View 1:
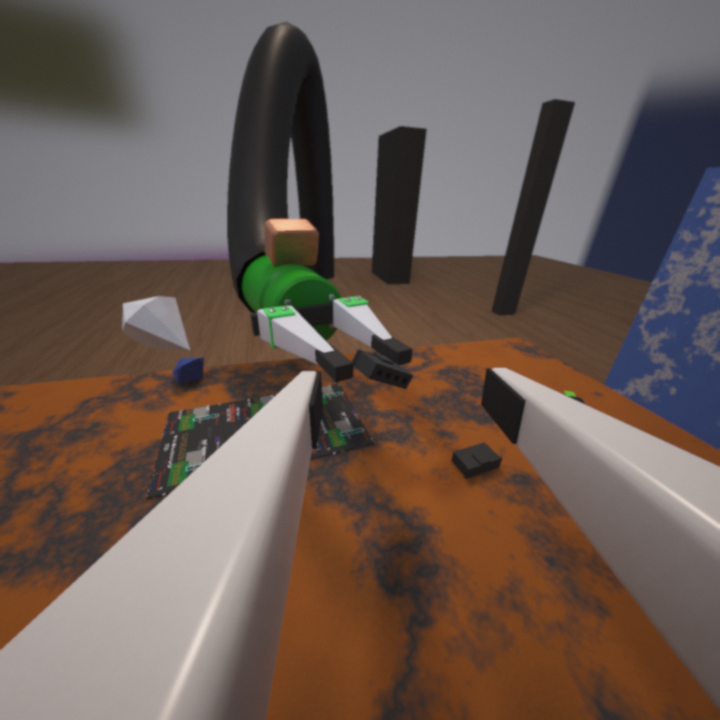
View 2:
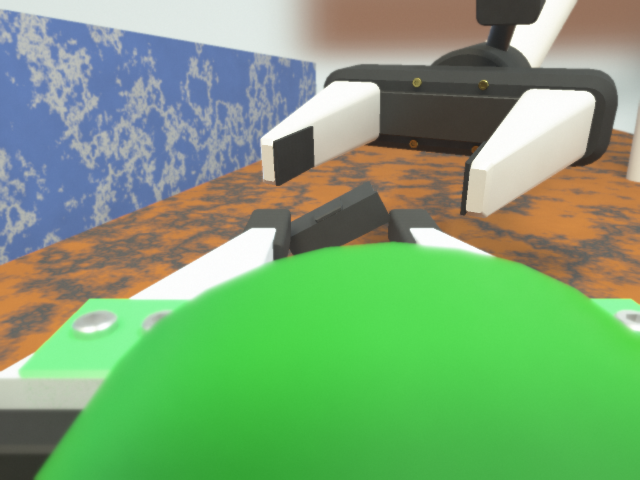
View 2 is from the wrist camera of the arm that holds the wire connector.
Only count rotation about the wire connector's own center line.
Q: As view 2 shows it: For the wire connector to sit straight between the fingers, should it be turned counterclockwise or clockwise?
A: Clockwise
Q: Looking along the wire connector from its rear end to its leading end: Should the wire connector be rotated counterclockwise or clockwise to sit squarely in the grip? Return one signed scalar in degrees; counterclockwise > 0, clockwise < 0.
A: -29
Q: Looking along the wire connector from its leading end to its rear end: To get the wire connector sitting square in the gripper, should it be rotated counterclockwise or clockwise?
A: Counterclockwise
